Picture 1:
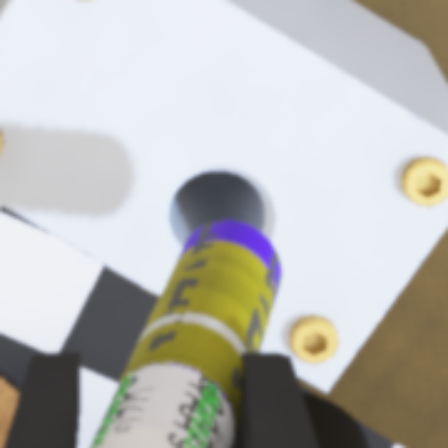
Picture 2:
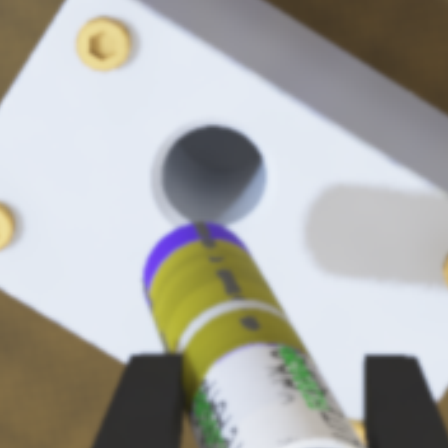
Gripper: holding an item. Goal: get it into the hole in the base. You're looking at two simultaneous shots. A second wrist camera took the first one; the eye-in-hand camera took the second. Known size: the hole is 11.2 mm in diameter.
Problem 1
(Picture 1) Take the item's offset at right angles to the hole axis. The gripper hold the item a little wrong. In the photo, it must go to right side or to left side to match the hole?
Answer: Left side
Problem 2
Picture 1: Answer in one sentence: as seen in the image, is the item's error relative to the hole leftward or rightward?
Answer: Its error is rightward.
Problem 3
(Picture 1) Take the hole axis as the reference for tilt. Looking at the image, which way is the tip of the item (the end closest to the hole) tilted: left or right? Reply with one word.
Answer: right
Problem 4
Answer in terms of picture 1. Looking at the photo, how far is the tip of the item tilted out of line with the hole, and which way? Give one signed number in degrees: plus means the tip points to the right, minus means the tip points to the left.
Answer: 13°
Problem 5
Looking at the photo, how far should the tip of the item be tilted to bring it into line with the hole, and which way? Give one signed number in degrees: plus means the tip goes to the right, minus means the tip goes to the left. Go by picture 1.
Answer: -13°
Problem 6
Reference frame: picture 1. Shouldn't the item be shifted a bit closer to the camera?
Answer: No
